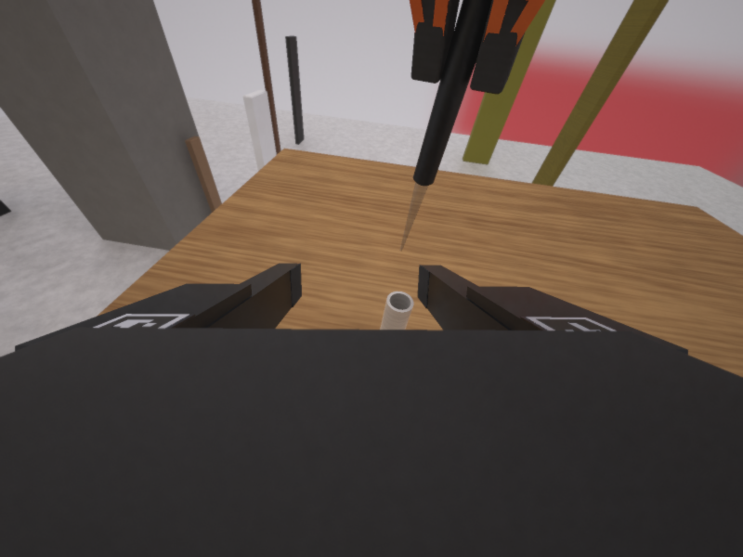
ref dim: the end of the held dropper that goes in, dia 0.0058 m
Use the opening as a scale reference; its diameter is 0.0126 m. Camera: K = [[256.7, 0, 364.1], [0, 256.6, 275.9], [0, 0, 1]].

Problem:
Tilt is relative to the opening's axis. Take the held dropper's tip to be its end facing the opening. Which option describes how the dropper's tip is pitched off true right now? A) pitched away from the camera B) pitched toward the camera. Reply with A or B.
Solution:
A
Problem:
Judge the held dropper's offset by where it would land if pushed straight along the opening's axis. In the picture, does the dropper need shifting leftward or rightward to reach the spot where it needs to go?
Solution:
It needs shifting rightward.
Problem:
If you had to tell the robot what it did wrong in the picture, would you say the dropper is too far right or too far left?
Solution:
I'd say it's too far left.
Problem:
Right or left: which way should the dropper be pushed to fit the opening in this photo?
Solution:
It should be pushed to the right.
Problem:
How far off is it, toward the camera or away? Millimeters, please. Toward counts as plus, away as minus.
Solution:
-9.7 mm
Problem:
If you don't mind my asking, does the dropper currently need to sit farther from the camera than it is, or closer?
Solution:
closer
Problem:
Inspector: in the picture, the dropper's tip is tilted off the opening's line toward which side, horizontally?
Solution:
Left
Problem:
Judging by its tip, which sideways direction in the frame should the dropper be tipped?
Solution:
Right
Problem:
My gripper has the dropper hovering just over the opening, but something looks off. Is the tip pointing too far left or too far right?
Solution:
Too far left.
